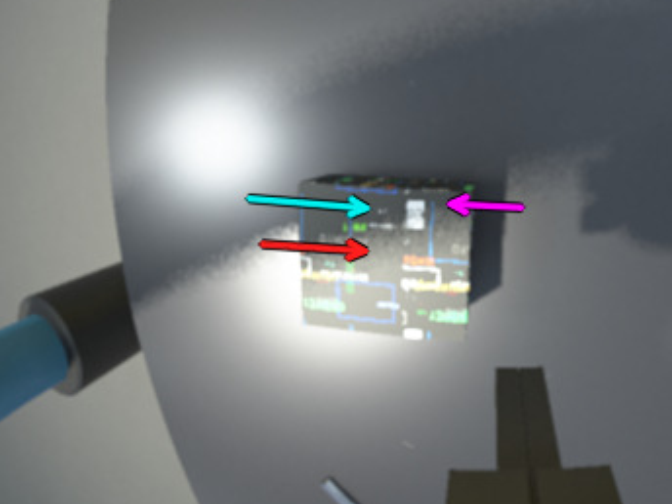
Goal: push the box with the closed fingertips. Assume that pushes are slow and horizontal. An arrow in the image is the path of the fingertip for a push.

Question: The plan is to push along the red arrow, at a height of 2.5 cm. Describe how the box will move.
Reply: It slides along with almost no turn.
